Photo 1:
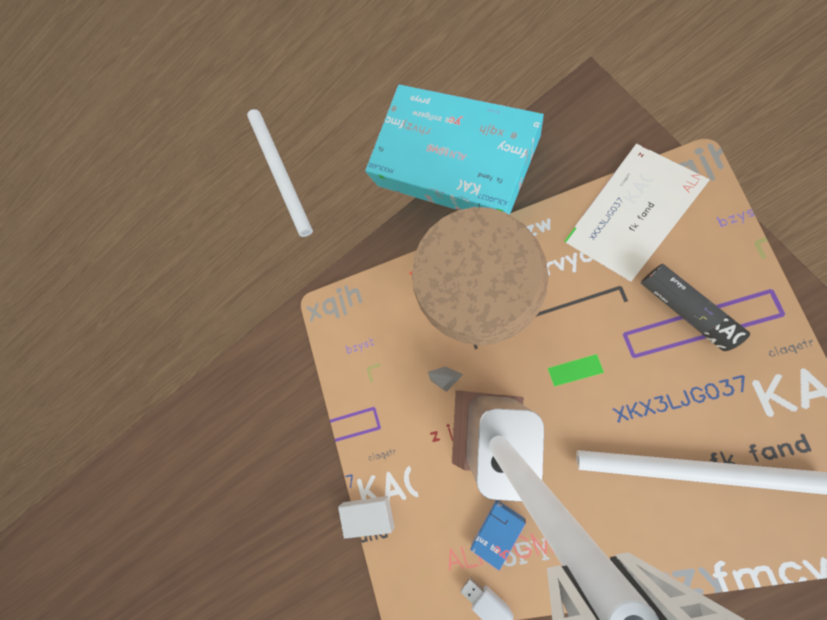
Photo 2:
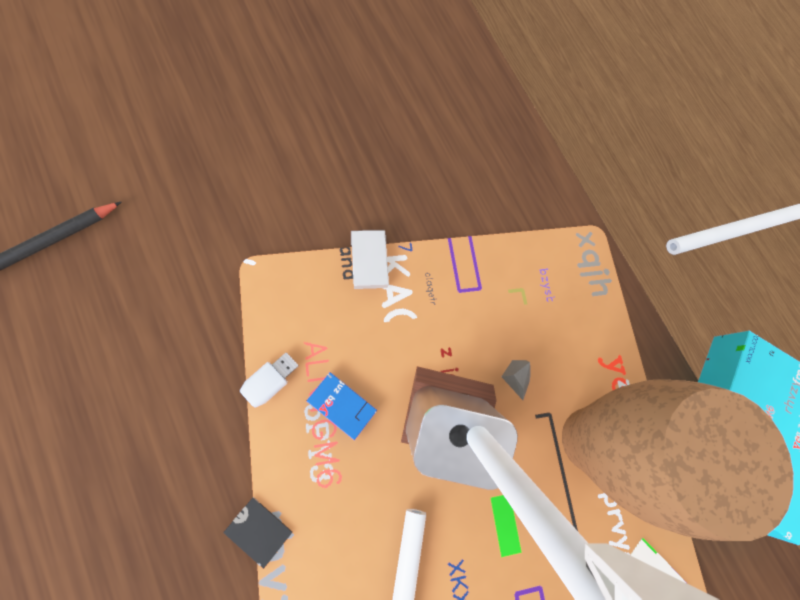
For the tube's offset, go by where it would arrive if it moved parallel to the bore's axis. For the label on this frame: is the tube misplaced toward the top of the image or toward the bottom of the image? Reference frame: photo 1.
Top
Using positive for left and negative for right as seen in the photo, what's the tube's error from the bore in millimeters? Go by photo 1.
+0.9 mm
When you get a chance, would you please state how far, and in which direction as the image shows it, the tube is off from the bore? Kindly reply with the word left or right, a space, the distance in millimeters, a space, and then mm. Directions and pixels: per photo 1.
left 0.9 mm
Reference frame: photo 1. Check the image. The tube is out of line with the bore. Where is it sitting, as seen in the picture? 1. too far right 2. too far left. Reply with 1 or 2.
2
